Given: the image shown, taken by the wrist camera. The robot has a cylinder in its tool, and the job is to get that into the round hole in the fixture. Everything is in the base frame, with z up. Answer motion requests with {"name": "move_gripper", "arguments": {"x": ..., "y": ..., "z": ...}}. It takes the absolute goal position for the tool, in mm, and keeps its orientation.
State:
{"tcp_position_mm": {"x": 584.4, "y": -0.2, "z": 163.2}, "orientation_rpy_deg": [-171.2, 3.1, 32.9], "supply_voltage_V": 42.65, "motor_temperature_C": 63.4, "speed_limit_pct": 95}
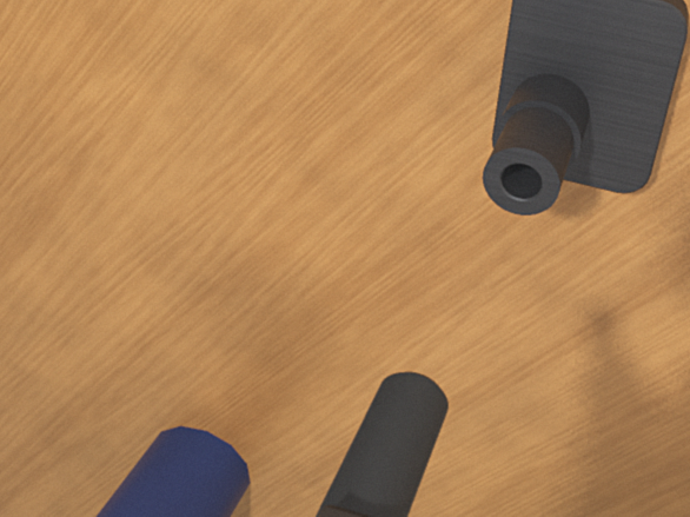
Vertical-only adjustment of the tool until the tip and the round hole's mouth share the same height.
{"name": "move_gripper", "arguments": {"x": 584.4, "y": -0.2, "z": 77.7}}
